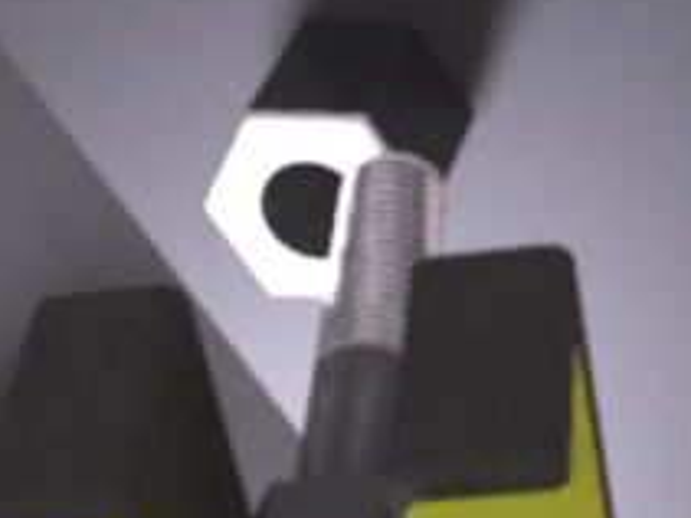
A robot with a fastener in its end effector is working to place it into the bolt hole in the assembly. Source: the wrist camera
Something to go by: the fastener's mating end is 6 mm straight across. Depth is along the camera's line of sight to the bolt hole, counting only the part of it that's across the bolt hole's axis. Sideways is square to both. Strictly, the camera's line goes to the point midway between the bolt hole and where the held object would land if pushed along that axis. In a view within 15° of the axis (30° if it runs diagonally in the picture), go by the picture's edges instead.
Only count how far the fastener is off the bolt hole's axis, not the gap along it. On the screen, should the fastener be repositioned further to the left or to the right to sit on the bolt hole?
It should be repositioned further to the left.
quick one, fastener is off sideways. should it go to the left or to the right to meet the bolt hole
to the left
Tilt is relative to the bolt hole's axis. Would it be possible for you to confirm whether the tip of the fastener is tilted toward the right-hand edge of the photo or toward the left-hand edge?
It is tilted toward the left-hand edge.
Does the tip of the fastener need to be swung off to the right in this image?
Yes.
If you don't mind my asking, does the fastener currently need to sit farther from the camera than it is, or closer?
farther
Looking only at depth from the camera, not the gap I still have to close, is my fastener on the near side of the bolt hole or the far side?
It's on the near side.
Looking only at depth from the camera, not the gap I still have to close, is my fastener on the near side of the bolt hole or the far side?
It's on the near side.
